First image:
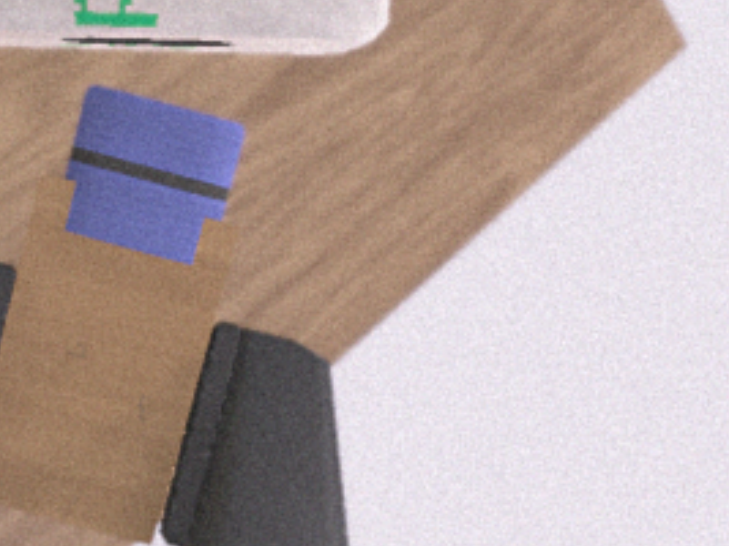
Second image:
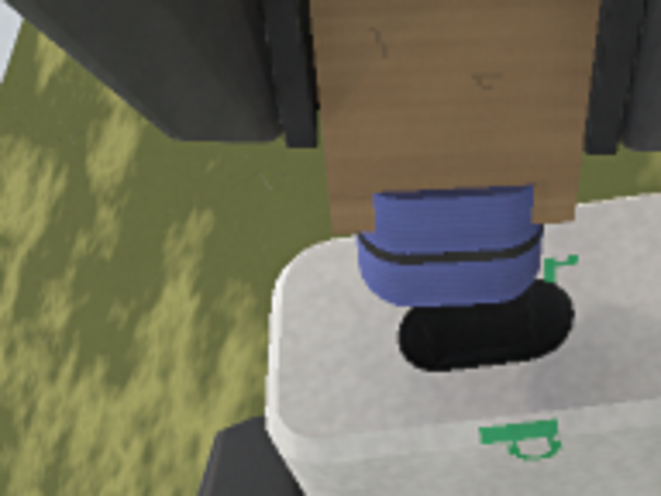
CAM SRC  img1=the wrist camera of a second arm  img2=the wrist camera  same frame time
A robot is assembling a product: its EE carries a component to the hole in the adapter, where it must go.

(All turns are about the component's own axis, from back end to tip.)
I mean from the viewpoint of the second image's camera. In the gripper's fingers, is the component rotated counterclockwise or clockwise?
counterclockwise

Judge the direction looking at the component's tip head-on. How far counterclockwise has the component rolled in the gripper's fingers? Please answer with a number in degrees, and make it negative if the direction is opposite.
-5

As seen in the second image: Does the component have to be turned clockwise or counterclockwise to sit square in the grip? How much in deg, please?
clockwise, 5°

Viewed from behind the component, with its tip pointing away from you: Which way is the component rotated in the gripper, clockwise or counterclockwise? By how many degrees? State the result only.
counterclockwise, 5°
